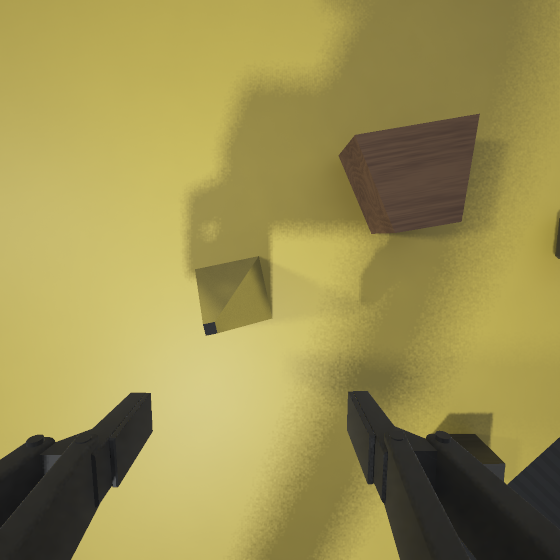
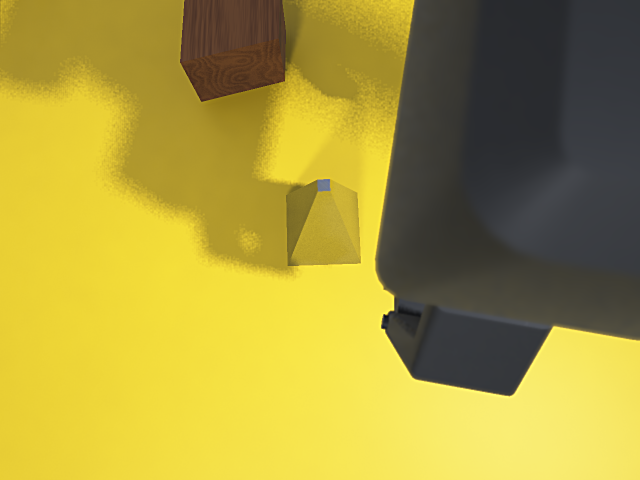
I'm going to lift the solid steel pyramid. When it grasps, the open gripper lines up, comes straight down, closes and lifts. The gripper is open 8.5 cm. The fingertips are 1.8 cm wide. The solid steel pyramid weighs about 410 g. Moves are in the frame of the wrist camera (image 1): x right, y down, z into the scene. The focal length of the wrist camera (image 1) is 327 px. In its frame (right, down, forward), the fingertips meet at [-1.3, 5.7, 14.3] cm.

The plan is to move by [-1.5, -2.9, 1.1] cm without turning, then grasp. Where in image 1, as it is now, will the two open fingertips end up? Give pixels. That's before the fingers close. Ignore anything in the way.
[130, 340] and [311, 340]

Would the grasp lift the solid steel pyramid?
Yes.
